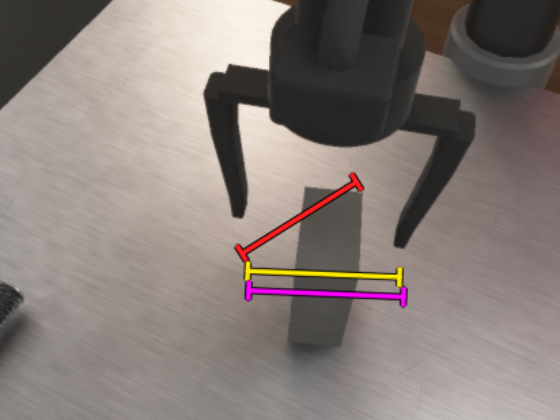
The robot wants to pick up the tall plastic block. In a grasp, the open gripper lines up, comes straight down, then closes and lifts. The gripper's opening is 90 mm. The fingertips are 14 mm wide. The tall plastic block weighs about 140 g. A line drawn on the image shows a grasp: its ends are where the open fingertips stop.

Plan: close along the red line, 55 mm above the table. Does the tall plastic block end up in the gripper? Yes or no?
No
